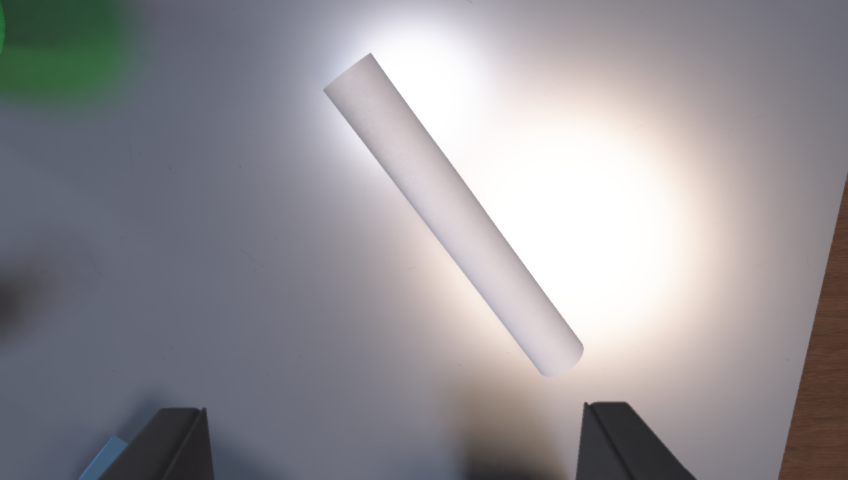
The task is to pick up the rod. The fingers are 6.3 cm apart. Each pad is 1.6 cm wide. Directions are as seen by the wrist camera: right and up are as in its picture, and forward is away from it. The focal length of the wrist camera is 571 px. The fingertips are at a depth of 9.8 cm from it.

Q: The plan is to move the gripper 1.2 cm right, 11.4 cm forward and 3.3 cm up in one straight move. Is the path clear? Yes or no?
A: Yes

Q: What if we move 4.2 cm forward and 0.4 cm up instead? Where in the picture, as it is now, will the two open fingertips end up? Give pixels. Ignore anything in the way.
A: (275, 367) and (533, 364)

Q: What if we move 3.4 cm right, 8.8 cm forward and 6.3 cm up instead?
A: (417, 155) and (609, 156)

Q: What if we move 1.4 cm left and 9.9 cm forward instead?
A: (276, 343) and (460, 341)
